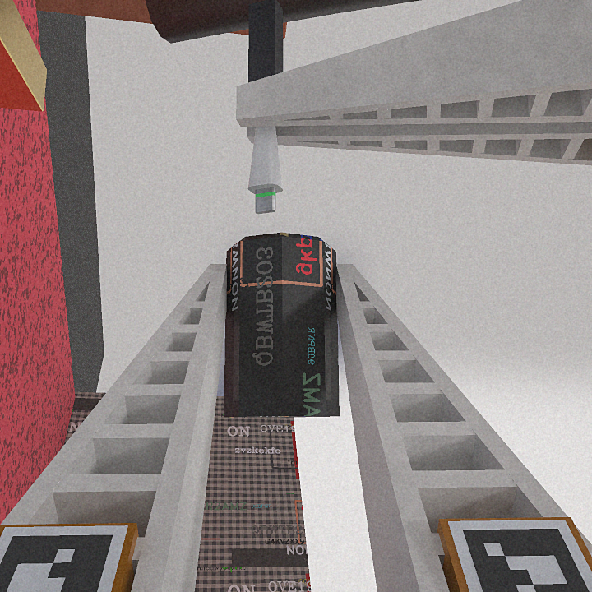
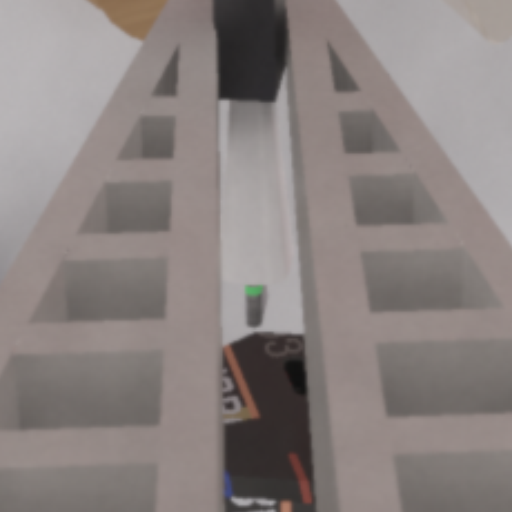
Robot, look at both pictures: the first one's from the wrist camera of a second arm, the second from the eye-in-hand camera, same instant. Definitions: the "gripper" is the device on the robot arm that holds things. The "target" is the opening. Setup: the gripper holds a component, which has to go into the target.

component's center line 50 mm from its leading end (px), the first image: (265, 46)
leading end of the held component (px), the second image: (256, 312)
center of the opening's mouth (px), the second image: (300, 375)
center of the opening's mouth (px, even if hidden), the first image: (266, 248)
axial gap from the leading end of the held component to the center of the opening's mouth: 9 mm
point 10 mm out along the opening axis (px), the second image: (299, 299)
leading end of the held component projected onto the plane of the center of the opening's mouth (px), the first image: (265, 244)
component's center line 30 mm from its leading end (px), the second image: (251, 59)
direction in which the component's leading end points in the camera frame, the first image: [0.01, 0.98, -0.20]
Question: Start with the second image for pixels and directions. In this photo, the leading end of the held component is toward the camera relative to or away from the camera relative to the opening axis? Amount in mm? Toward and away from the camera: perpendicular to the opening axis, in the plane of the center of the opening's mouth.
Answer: toward, 1 mm
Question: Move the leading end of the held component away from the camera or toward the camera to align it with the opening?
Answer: away
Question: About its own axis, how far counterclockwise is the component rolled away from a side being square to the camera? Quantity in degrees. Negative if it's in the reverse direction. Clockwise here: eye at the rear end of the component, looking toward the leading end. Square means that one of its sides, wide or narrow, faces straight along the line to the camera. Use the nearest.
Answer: -9
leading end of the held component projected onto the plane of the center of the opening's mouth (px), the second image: (258, 381)
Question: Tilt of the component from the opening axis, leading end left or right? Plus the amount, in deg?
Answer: 0°
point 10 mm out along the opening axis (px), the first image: (266, 214)
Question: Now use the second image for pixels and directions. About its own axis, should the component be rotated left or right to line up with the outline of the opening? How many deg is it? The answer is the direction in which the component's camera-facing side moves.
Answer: right, 23°
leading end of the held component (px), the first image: (265, 212)
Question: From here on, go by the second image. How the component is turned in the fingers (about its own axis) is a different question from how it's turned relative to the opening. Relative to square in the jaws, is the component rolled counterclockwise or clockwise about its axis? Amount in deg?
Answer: clockwise, 9°
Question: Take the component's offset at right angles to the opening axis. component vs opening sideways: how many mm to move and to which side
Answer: 5 mm, right
